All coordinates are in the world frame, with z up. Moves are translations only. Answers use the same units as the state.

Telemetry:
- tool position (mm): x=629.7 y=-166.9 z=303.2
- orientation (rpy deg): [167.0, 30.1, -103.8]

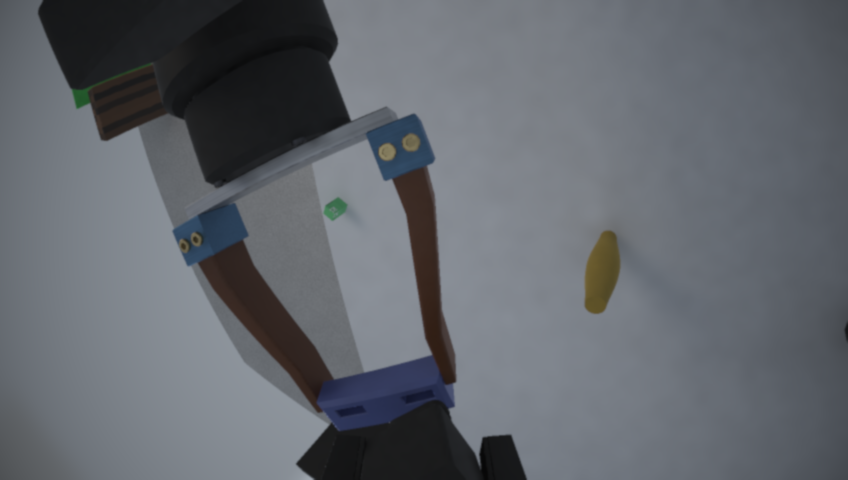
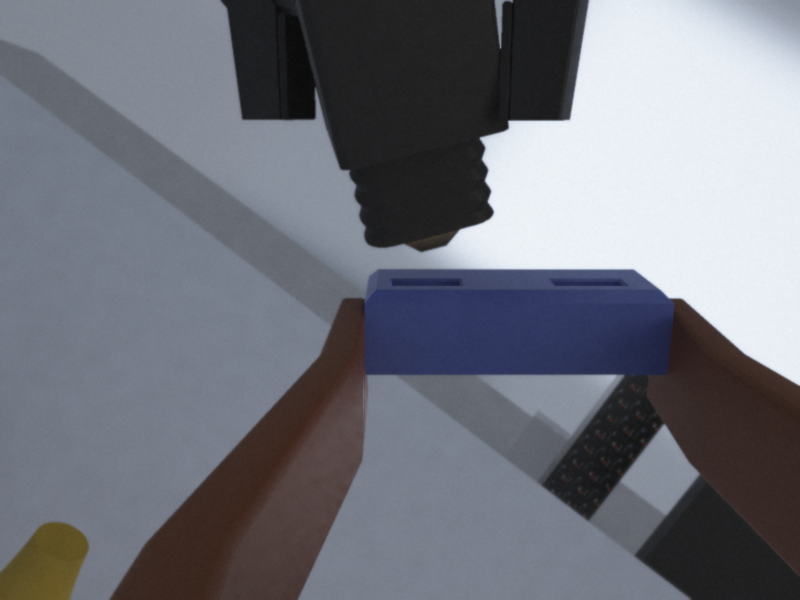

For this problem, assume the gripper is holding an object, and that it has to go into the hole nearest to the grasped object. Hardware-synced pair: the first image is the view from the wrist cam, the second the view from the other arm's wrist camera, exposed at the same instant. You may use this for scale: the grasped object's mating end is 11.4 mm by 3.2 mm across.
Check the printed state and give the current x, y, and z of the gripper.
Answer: x=629.7 y=-166.9 z=303.2
